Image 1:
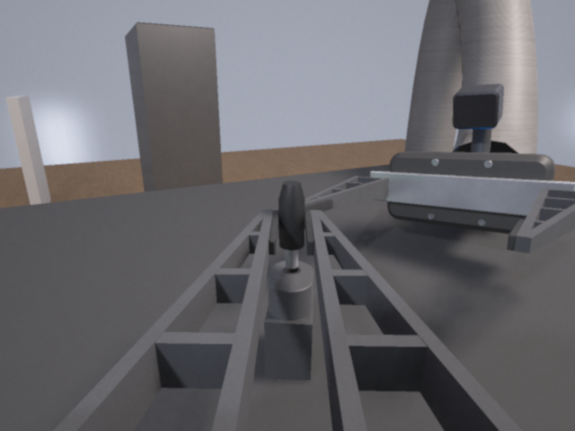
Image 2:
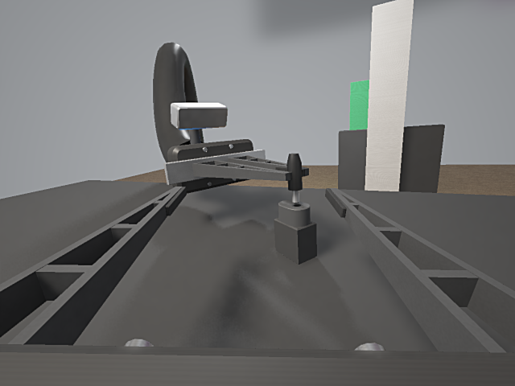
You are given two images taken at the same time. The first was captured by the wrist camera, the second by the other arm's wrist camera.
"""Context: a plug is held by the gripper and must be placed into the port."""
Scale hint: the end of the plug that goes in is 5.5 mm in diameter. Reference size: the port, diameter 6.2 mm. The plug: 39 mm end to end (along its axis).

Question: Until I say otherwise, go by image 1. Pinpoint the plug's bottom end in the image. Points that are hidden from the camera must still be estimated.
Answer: (291, 267)
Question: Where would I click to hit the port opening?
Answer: (291, 270)
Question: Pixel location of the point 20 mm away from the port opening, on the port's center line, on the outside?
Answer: (292, 228)
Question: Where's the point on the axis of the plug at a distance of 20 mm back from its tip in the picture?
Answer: (291, 225)
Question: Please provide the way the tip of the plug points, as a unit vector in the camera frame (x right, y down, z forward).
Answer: [0.00, 0.94, 0.35]
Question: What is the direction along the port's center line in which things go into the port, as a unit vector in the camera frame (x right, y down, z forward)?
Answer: [-0.01, 0.95, 0.33]
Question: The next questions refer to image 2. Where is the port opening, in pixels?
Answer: (297, 205)
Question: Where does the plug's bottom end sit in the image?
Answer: (296, 202)
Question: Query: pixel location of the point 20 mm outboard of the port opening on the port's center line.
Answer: (296, 180)
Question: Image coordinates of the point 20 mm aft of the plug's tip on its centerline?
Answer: (294, 177)
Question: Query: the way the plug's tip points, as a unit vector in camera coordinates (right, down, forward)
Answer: [0.09, 0.97, 0.22]
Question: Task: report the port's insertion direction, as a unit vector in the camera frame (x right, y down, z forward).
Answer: [0.08, 0.97, 0.25]
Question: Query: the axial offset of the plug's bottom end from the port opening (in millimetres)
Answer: 2.0
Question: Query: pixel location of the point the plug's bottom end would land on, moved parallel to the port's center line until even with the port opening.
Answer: (296, 205)
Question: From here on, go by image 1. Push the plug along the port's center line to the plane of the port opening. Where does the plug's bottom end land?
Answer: (291, 271)
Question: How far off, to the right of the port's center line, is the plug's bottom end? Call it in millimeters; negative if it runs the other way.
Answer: -0.1
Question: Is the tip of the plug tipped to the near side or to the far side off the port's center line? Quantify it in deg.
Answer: 2 degrees to the far side
